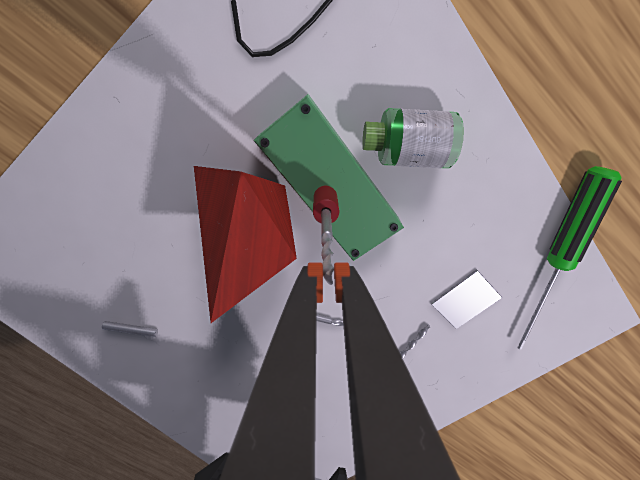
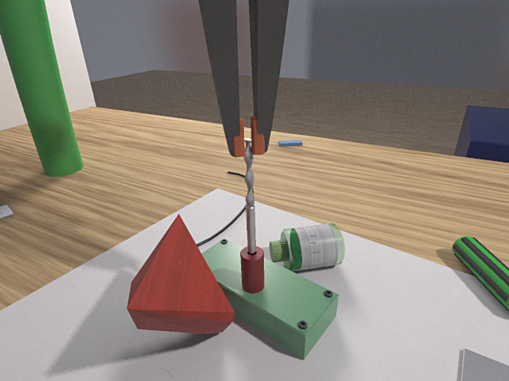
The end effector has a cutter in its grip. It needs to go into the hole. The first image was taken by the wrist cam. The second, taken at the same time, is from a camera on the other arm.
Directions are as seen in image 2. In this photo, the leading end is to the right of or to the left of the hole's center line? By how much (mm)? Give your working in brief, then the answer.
Leading end at (251, 251), hole at (252, 252)
Gap along the axis ≈ 1.3 mm
Pushed straight in, it lands at (251, 252)
Its miss has a component of 0.1 px left
Scale that way ≈ 1.44 px/mm
Offset = 0.1 / 1.44 = 0.1 mm
So: 0.1 mm left
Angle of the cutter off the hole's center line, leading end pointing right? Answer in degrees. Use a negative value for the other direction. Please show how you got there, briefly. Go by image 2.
Leading end at (251, 251)
50 mm back along its center line: (249, 186)
If it were straight, that would be at (249, 186)
The difference has a component of 0.1 px left
At about 1.6 px/mm, that's 0.1 / 1.6 = 0.1 mm
Its tail end leans asin(0.1 / 50) = 0° that way
So: 0
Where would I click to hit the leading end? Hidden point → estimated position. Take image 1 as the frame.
(326, 213)
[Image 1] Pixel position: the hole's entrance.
(326, 212)
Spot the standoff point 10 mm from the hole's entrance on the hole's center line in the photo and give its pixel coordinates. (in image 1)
(326, 218)
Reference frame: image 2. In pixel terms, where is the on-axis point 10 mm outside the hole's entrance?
(251, 240)
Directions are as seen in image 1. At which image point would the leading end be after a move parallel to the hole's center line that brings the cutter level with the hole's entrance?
(325, 212)
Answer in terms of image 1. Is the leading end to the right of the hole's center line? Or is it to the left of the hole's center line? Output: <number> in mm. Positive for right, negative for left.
-0.1
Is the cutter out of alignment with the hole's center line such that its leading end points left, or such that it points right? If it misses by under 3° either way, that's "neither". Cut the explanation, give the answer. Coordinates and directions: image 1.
neither
